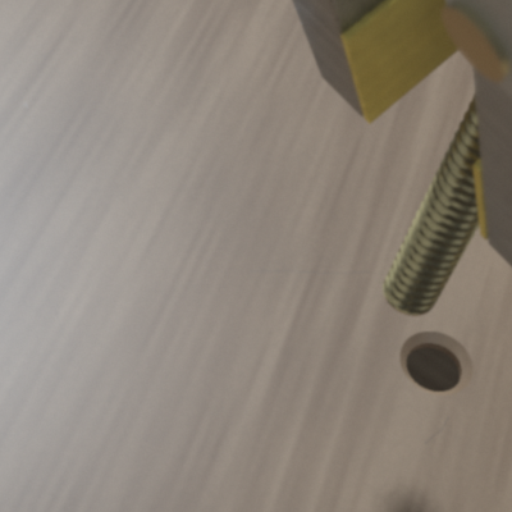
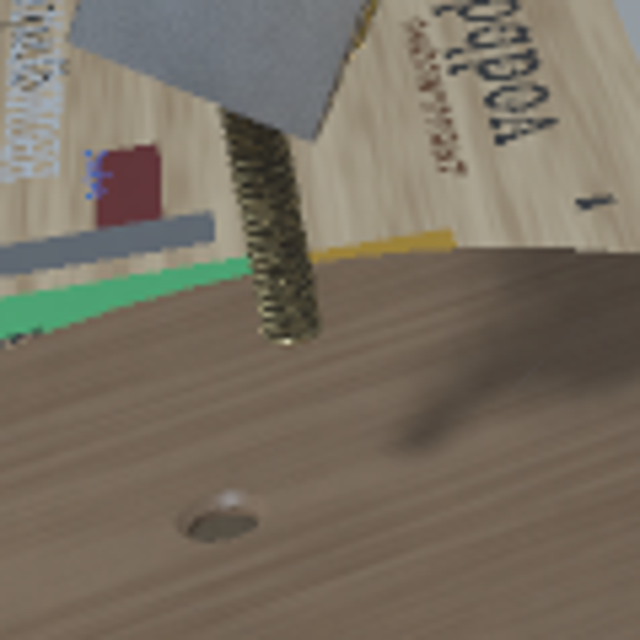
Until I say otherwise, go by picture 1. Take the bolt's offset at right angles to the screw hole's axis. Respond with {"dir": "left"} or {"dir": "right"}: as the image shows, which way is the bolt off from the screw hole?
{"dir": "left"}

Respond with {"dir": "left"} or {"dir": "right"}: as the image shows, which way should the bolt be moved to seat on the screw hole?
{"dir": "right"}

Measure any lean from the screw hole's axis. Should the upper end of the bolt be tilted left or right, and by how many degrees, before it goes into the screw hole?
Left, 2 degrees

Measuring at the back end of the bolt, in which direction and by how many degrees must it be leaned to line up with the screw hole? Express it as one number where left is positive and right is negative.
+2°

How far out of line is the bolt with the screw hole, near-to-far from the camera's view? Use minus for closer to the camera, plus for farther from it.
-10 mm

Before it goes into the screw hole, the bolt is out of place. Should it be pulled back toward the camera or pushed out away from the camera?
Pushed out

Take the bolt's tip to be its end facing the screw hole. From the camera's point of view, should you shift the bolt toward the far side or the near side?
The far side
